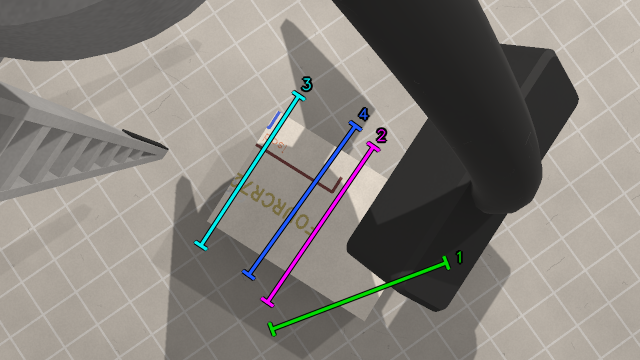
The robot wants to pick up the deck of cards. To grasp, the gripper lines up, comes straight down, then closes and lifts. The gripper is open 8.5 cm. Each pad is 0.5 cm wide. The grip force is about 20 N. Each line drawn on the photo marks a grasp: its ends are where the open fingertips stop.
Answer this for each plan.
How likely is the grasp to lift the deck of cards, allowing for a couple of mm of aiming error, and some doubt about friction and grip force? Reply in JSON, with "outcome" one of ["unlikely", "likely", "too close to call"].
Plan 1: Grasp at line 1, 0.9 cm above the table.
{"outcome": "unlikely"}
